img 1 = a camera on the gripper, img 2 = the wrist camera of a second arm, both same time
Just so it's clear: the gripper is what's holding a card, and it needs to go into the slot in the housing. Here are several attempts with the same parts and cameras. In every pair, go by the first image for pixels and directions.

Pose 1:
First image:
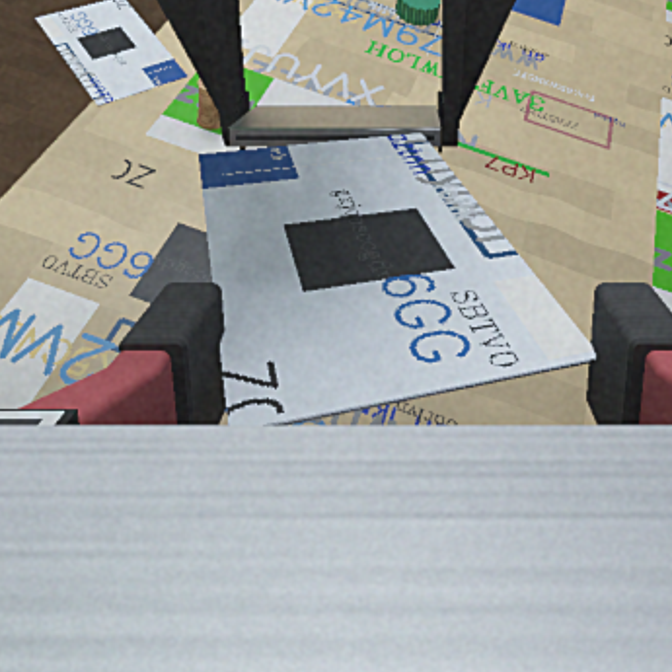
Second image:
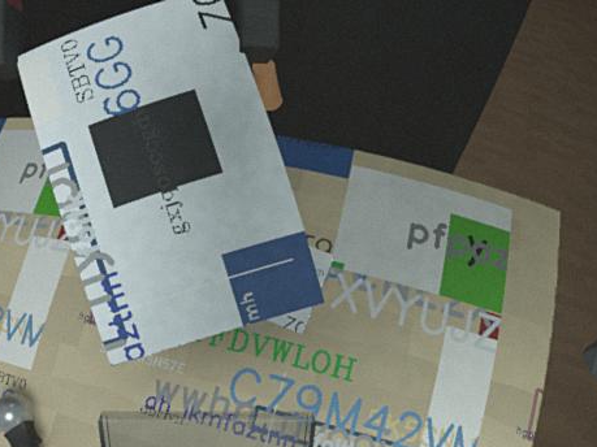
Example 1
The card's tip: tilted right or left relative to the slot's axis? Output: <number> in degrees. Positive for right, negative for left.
-17.2
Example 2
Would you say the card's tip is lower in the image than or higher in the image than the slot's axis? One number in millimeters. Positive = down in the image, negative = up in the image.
-3.6
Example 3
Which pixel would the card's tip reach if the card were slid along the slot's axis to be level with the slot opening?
(325, 124)

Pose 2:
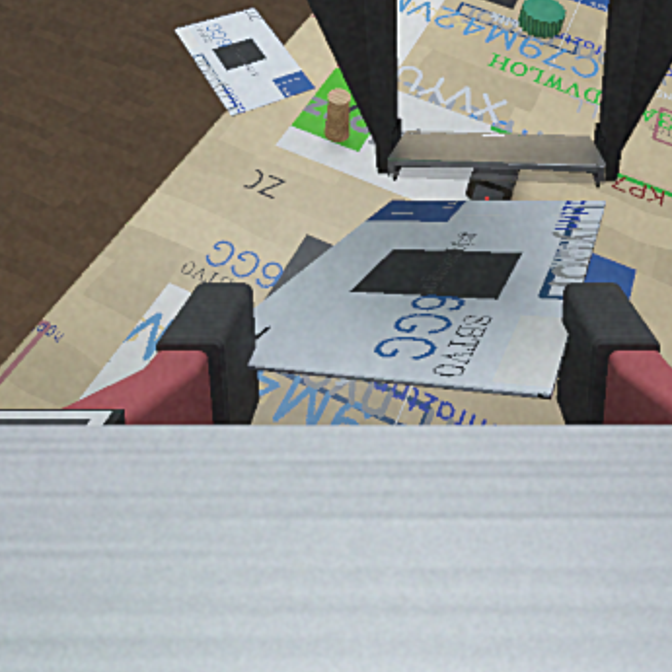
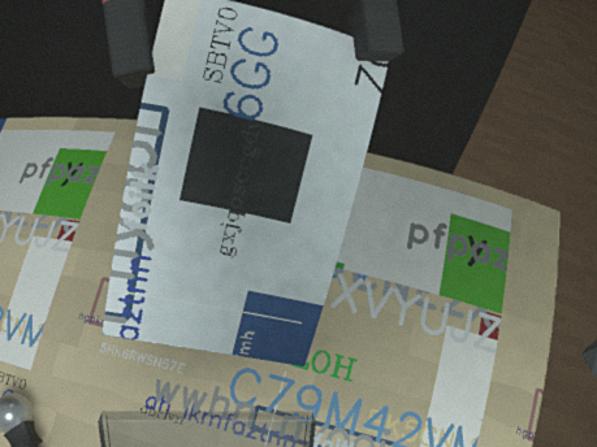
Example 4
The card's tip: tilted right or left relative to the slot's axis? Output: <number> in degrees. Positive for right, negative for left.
12.0
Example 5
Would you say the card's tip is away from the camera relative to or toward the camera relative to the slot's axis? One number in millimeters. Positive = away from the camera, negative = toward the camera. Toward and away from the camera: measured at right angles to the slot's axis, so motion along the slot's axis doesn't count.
3.1
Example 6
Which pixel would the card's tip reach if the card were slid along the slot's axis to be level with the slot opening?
(494, 183)

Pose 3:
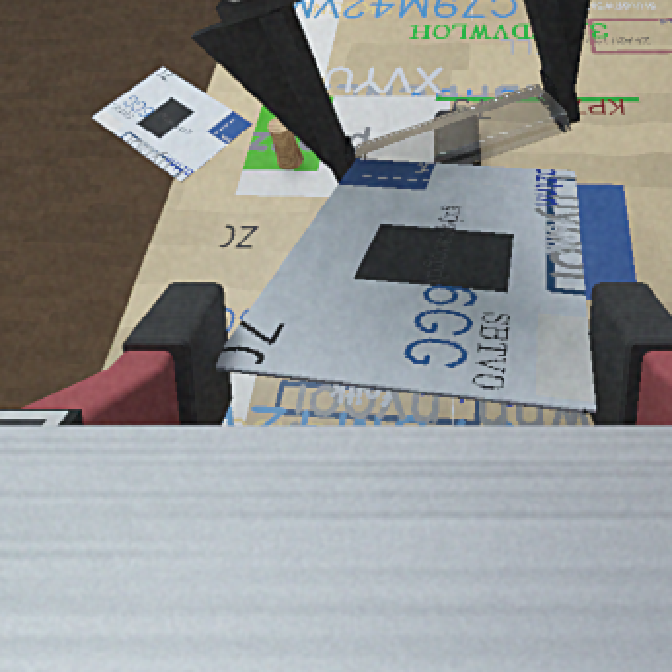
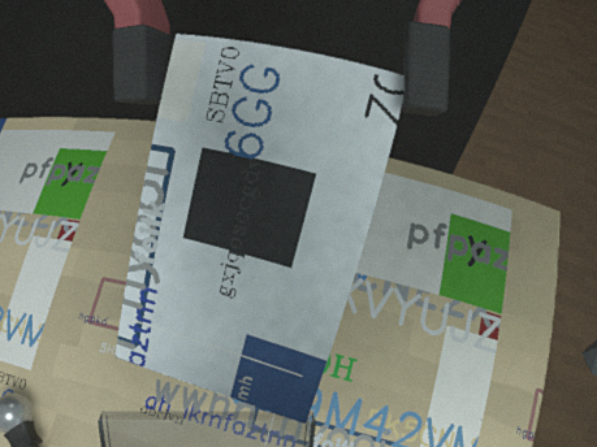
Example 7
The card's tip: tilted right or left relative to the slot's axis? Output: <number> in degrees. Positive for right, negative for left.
12.1
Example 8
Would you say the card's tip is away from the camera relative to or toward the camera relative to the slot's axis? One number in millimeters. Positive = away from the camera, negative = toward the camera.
-0.3
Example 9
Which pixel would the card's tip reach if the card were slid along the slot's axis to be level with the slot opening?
(460, 156)

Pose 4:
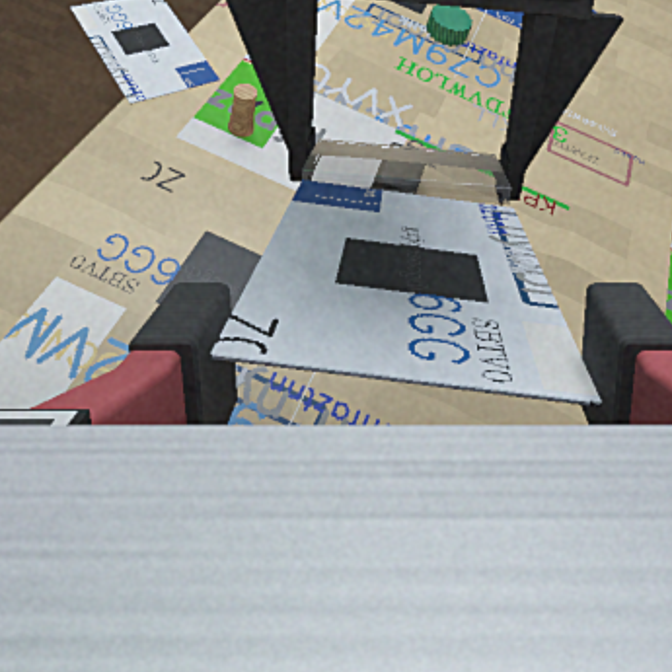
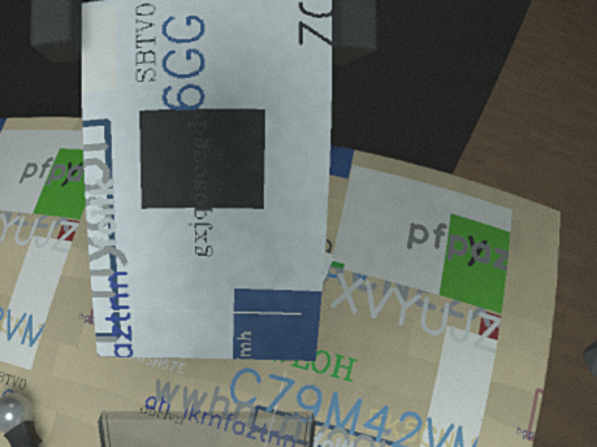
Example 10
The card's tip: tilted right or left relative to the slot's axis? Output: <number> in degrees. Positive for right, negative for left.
0.0
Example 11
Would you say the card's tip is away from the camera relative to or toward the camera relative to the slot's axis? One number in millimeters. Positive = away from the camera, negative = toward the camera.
-3.4
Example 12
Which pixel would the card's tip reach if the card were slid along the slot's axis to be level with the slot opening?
(408, 175)

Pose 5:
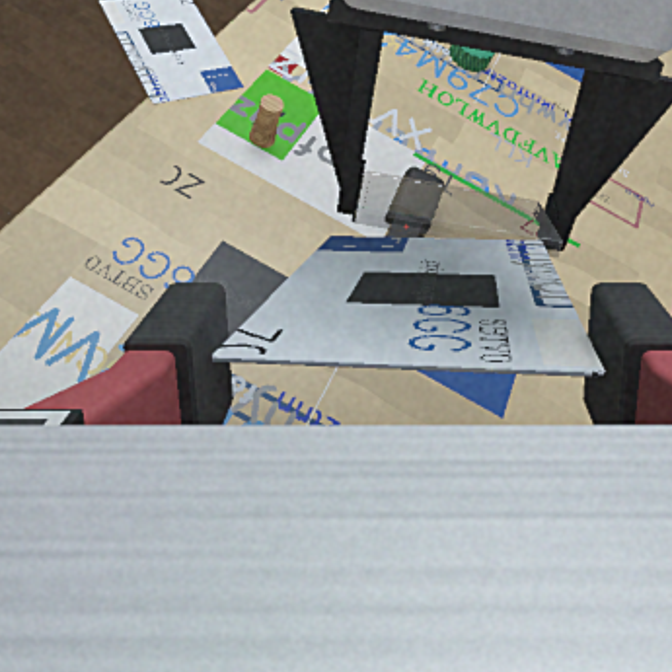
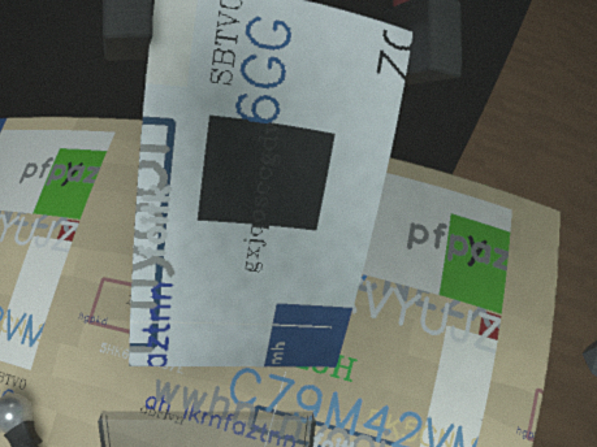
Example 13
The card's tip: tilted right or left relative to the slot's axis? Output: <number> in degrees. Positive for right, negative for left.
3.6
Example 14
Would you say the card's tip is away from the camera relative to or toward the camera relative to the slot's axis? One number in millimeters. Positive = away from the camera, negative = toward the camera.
-4.7
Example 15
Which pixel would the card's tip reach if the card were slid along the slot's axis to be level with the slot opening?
(432, 220)
